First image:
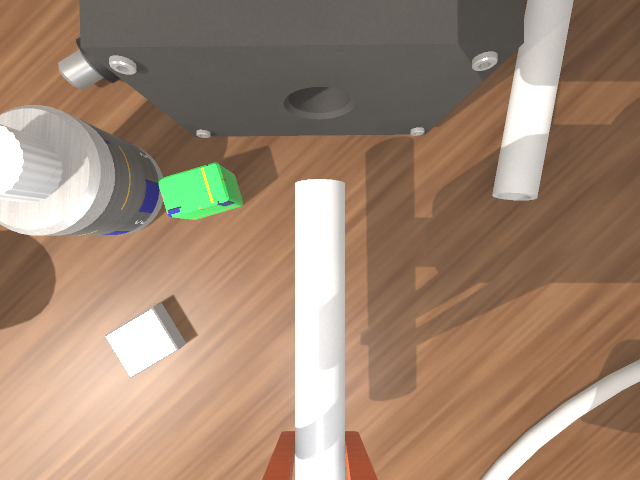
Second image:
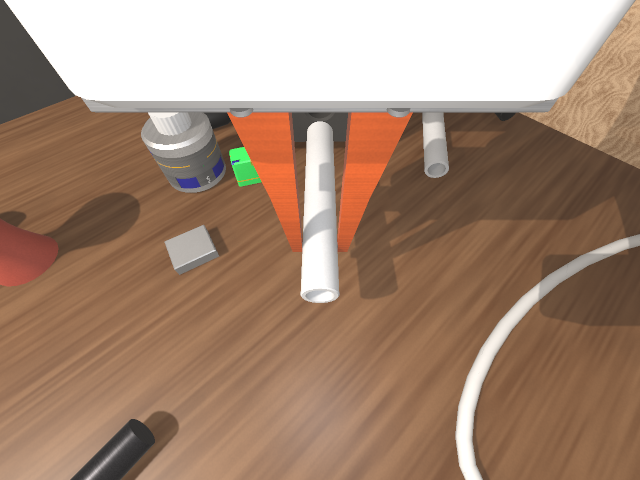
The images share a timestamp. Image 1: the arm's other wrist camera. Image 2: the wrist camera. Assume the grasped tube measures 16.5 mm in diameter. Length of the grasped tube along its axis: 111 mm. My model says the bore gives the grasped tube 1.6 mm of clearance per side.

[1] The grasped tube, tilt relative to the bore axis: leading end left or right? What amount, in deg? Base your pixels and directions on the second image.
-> Right, 1°
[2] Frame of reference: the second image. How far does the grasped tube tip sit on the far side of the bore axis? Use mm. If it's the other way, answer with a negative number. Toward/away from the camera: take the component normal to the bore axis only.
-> +1.9
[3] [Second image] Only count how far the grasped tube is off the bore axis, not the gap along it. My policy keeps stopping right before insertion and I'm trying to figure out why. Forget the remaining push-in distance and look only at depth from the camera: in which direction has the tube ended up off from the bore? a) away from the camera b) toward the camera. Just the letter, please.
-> a
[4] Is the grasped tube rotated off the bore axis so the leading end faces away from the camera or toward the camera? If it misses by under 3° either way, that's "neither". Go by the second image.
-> neither
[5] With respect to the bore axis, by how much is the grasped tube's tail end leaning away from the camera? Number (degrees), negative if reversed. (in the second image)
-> -1
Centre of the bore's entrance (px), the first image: (319, 105)
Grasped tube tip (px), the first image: (320, 184)
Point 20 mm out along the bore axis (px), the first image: (320, 167)
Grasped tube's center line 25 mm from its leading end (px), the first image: (320, 260)
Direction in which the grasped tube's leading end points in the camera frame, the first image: [0.00, -1.00, 0.00]
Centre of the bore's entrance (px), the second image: (319, 106)
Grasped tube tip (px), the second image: (319, 133)
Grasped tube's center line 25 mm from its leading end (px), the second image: (319, 159)
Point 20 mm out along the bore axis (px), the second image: (320, 125)
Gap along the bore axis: 25.1 mm
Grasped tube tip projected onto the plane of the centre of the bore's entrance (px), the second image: (319, 109)
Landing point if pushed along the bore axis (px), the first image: (319, 107)
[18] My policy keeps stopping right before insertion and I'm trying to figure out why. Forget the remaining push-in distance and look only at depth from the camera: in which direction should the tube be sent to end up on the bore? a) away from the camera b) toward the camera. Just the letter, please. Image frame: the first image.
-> b
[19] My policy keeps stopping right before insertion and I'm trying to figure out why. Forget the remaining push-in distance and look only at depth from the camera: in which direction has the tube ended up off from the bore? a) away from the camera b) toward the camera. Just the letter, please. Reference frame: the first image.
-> a
